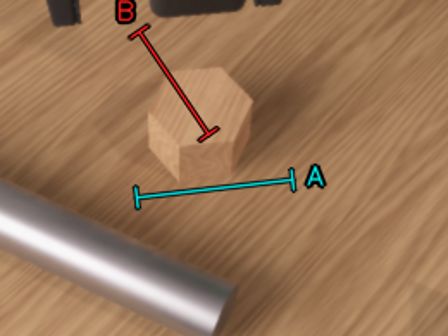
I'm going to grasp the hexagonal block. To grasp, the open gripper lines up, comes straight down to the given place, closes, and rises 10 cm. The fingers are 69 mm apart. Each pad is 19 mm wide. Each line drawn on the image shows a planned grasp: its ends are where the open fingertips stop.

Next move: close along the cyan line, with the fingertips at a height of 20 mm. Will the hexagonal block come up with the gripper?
No.
